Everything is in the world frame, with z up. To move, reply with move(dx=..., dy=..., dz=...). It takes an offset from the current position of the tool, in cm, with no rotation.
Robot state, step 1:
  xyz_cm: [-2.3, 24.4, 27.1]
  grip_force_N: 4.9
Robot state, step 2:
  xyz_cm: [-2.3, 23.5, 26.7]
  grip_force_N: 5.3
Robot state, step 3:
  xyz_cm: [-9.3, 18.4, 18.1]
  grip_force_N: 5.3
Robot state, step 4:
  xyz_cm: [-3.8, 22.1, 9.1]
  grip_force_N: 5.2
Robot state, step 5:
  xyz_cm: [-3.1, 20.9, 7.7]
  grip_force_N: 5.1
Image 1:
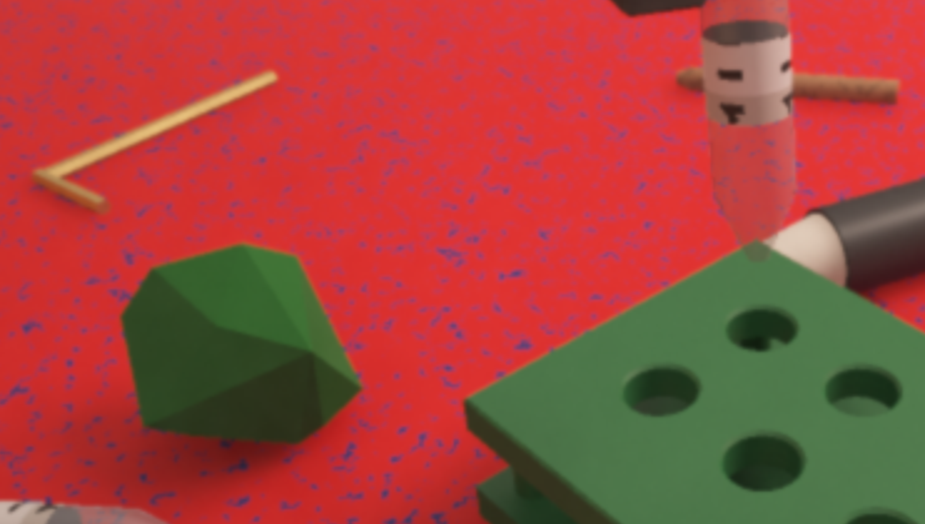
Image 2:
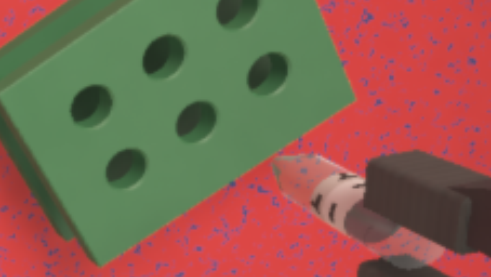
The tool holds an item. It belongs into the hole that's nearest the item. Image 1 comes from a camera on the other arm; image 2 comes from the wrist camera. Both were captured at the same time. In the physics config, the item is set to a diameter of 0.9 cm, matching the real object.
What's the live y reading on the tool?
20.9 cm

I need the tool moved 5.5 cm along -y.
move(dx=0.0, dy=-5.5, dz=0.0)

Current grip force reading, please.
5.1 N

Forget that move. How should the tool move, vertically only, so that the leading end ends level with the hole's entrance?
move(dx=0.0, dy=0.0, dz=-2.7)
